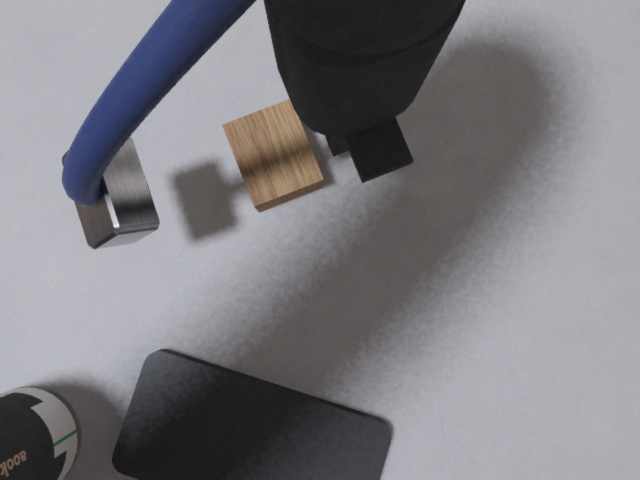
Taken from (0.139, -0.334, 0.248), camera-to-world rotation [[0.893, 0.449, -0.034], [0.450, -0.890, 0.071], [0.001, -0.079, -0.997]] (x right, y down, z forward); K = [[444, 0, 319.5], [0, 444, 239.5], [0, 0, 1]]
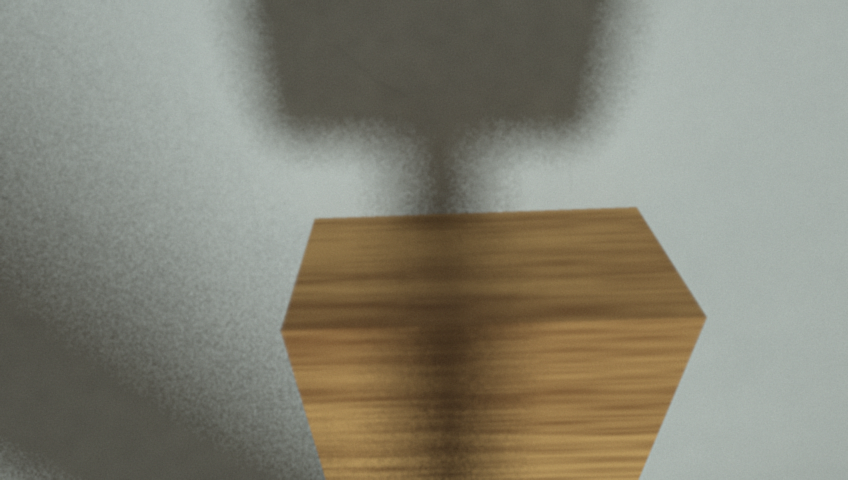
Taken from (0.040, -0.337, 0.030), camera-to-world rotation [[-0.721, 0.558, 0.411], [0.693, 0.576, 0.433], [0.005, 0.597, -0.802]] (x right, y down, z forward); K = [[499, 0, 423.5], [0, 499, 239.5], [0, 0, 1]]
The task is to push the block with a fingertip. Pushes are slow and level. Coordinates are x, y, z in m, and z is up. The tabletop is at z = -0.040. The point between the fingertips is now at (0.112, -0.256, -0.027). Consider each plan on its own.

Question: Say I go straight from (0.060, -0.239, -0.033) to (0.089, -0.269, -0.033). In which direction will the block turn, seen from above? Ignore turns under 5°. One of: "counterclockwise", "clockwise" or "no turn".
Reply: clockwise

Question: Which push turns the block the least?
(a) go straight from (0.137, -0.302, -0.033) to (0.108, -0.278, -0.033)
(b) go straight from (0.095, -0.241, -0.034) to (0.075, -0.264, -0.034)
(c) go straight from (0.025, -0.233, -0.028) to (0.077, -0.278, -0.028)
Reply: (c)

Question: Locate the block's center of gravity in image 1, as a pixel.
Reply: (274, 157)

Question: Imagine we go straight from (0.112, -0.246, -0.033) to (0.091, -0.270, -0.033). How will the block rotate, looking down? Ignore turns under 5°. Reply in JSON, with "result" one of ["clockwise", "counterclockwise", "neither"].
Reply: {"result": "neither"}

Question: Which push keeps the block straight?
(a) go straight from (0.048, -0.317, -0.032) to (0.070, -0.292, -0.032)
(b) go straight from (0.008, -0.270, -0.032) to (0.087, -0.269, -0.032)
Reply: (a)

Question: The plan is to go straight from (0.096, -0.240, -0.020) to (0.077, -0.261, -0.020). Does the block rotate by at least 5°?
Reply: Yes.
